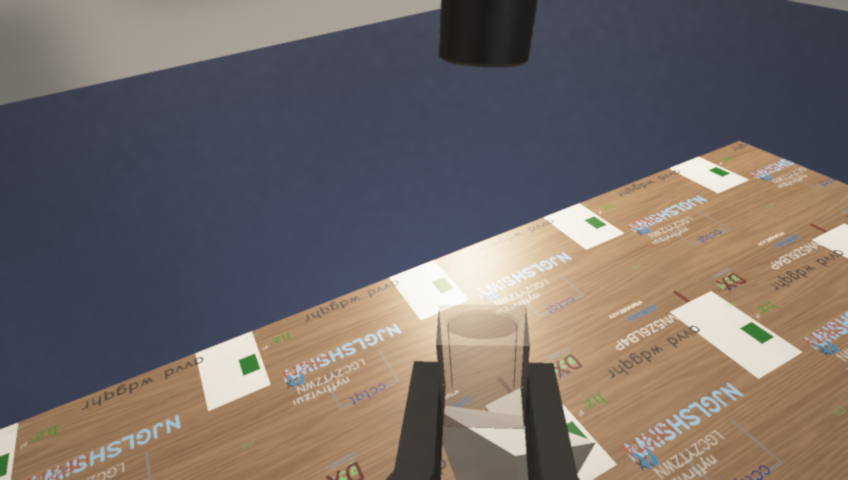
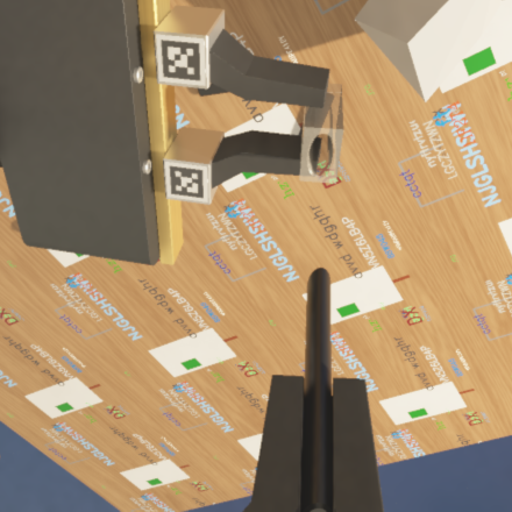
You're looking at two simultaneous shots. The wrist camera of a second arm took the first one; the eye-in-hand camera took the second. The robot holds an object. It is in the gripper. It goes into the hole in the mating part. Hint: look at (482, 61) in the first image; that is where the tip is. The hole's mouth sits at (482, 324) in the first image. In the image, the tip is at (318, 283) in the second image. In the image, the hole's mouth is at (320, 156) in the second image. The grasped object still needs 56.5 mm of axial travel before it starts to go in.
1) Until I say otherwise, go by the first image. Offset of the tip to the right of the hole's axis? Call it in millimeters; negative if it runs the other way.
1
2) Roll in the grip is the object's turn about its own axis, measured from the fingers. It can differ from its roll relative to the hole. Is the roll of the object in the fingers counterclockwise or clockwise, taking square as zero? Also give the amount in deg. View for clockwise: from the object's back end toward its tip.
5° clockwise
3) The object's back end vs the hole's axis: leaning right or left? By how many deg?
6° right
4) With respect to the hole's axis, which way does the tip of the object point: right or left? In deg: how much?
6° left
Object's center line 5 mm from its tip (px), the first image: (486, 26)
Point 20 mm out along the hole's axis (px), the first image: (481, 252)
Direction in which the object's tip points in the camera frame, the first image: [-0.02, 0.77, 0.63]
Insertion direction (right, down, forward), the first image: [0.09, 0.77, 0.64]
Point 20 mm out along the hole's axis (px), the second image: (320, 193)
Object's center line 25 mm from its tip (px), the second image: (317, 374)
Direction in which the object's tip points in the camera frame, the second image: [0.11, -0.71, 0.69]
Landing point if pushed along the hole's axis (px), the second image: (320, 157)
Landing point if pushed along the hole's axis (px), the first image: (484, 324)
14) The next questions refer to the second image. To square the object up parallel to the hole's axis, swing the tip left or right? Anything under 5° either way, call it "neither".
neither
